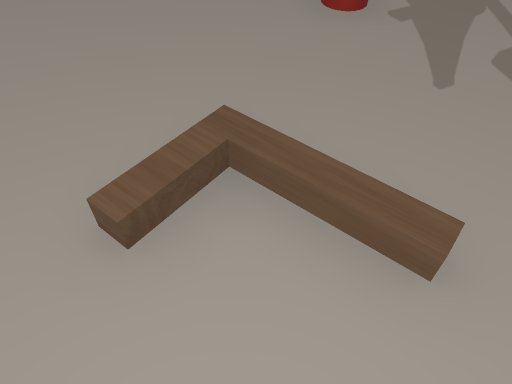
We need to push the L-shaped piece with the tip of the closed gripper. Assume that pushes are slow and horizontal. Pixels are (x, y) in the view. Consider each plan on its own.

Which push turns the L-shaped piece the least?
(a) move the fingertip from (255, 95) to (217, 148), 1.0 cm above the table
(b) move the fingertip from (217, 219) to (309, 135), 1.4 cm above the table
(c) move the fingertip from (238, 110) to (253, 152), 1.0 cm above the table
(b)
